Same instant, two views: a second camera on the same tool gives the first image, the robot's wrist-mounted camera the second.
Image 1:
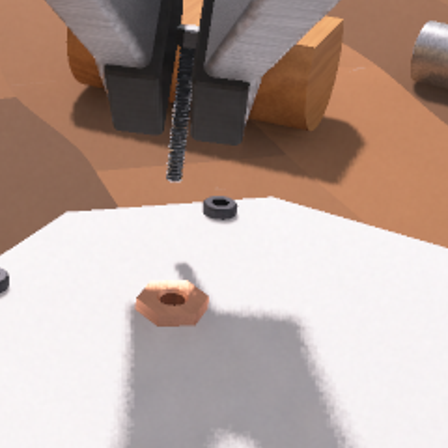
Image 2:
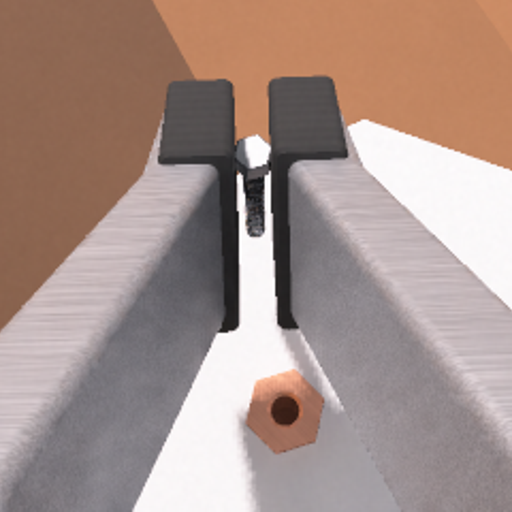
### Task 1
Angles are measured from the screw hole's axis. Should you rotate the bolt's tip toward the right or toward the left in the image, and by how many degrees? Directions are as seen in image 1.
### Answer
Toward the right, 2°
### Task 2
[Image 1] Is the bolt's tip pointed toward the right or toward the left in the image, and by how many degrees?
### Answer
Toward the left, 2°
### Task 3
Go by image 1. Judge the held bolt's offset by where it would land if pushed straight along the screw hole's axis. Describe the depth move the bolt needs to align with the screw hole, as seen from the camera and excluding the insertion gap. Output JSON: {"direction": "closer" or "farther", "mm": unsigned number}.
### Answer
{"direction": "closer", "mm": 24.2}
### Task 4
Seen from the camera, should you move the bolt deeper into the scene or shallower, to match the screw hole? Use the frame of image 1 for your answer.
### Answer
Shallower
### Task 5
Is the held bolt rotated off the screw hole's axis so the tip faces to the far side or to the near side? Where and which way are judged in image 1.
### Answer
near side
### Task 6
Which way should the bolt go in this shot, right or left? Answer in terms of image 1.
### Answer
It should go right.
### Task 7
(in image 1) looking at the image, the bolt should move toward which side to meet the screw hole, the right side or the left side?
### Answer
the right side
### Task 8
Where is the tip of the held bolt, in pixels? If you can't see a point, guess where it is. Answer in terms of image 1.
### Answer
(173, 179)
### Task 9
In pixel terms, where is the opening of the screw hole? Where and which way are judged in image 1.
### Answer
(172, 296)
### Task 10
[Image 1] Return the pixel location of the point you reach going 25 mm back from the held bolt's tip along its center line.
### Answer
(189, 35)
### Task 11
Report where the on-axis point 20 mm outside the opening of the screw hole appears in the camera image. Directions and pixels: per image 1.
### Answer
(180, 182)
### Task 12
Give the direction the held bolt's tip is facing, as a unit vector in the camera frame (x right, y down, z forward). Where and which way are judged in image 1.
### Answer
[-0.10, 0.91, 0.41]
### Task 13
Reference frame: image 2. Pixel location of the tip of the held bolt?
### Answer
(255, 229)
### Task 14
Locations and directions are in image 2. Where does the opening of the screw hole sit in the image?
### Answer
(285, 410)
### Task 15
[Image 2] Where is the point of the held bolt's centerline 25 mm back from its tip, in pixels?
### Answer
(252, 156)
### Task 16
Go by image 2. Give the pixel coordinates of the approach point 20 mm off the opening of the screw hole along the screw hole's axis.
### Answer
(282, 392)
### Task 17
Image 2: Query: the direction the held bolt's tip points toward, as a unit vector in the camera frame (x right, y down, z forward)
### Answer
[0.01, 0.54, 0.84]
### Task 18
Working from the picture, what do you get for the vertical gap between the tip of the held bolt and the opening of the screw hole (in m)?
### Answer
0.0089 m
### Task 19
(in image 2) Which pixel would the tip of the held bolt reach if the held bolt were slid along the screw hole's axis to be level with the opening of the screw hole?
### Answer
(257, 243)
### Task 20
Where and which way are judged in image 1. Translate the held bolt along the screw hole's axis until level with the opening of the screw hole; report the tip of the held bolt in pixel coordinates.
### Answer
(170, 224)
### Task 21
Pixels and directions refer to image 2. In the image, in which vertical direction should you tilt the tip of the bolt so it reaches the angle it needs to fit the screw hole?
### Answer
Up
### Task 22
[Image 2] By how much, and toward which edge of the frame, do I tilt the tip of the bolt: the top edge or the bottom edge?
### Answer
7° toward the top edge
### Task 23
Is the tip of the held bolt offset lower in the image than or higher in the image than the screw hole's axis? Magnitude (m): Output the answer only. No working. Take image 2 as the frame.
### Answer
higher, 0.0239 m
